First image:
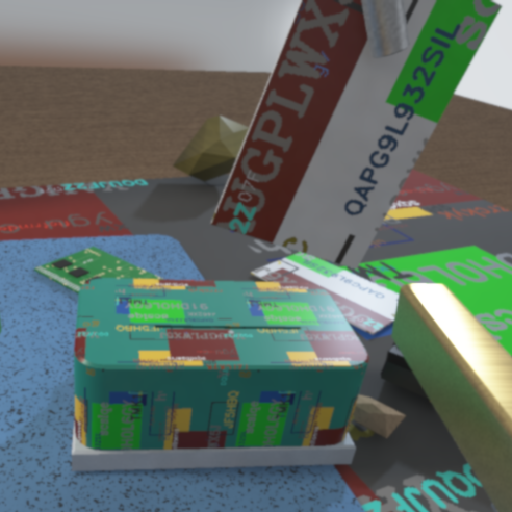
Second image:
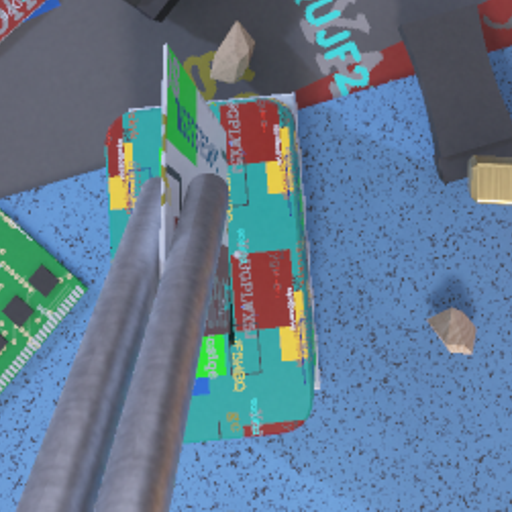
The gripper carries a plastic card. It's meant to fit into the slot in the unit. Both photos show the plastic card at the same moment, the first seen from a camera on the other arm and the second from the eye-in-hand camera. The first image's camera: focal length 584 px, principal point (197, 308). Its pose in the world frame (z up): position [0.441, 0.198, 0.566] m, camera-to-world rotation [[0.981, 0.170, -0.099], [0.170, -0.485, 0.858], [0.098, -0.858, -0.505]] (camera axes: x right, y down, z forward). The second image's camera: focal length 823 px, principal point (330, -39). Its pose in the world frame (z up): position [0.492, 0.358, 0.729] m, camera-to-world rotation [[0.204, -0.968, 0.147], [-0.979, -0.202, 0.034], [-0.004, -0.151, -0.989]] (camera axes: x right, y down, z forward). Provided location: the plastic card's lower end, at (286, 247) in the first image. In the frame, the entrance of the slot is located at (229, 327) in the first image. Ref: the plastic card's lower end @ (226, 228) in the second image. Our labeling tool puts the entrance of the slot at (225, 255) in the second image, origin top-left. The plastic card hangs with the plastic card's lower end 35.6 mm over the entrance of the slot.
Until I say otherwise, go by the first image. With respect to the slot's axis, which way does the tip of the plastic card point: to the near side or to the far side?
near side
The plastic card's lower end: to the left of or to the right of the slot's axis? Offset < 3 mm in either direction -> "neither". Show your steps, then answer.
Tip at (286, 247), slot at (229, 327)
Gap along the axis ≈ 35.6 mm
Pushed straight in, it lands at (268, 336)
Its miss has a component of 40.7 px right
Scale that way ≈ 2.75 px/mm
Offset = 40.7 / 2.75 = 14.8 mm
So: right
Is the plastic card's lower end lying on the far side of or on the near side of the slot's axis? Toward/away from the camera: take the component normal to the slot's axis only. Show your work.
The first image: tip at (286, 247), slot at (229, 327)
The second image: tip at (226, 228), slot at (225, 255)
Let g be the gap along the axis, d the offset away from the first image's camera, and s the offset to the right in the first image
s ≈ 14.8 mm
In the first image it looks 29.0 mm out along the axis: 0.85 g + 0.53 d - 0.02 s = 29.0
In the second image it looks -3.8 mm across the axis (right is positive): -0.93 d - 0.37 s = -3.8
Solving: g = 35.6 mm, d = -1.8 mm
So: near side
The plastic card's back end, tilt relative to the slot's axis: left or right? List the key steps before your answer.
Tip at (286, 247)
50 mm back along its center line: (357, 99)
If it were straight, that would be at (316, 89)
The difference has a component of 42.9 px right
At about 3.48 px/mm, that's 42.9 / 3.48 = 12.3 mm
Its back end leans asin(12.3 / 50) = 14° that way, so its tip points left
So: right
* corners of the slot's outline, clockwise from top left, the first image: (156, 324), (298, 326), (300, 329), (156, 327)
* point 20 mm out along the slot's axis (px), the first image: (236, 279)
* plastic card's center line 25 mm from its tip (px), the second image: (213, 218)
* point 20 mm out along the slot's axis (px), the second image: (216, 269)
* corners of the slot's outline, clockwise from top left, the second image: (216, 170), (222, 169), (234, 343), (229, 343)
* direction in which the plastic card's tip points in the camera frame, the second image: [0.02, 0.40, 0.92]
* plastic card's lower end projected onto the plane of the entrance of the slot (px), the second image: (240, 210)
